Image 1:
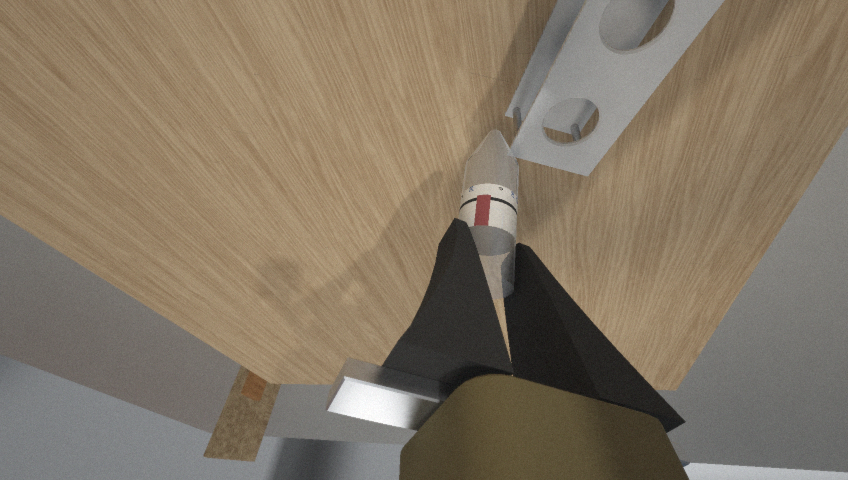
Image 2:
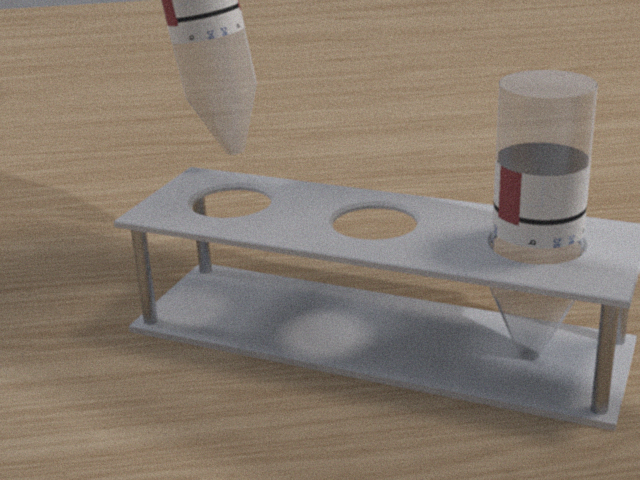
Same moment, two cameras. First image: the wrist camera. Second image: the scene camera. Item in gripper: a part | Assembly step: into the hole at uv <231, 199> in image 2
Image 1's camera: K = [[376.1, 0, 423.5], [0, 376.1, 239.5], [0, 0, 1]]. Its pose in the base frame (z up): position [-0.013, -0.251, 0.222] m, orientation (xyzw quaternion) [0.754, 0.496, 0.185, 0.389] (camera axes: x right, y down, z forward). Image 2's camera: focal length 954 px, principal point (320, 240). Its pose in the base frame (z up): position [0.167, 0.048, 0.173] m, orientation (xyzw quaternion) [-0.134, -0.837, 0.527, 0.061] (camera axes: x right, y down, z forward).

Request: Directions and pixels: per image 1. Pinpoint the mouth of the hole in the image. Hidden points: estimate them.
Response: (571, 123)
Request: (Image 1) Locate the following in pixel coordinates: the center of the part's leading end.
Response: (494, 134)
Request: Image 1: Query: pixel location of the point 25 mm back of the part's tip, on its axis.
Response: (491, 169)
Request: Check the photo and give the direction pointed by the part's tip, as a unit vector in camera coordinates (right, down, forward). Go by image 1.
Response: [0.16, -0.86, 0.49]
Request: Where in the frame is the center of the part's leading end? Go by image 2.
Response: (235, 152)
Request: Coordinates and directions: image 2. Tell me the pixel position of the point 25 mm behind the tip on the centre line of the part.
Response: (220, 88)
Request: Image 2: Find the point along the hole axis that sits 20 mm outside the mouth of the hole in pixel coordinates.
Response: (226, 144)
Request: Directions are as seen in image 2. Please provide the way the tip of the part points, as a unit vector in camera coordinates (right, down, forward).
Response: [0.19, 0.91, 0.36]
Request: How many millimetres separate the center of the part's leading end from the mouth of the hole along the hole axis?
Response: 2.6 mm
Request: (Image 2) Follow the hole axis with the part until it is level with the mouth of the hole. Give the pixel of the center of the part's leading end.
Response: (236, 158)
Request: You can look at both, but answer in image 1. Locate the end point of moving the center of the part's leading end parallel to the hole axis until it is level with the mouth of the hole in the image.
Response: (494, 131)
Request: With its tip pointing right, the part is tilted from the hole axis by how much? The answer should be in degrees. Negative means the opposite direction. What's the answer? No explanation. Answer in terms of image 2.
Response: 8
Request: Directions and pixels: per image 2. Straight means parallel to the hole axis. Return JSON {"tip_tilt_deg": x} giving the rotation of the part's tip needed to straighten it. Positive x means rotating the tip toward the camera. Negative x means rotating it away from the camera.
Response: {"tip_tilt_deg": -5}
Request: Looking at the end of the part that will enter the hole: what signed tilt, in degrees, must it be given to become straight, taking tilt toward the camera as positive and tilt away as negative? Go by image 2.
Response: -5°
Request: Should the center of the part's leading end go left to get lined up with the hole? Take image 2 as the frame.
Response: yes
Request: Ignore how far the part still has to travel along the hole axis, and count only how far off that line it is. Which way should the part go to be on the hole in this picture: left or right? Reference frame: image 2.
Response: left
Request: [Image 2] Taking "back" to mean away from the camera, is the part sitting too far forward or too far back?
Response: too far back
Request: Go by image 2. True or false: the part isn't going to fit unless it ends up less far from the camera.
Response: True
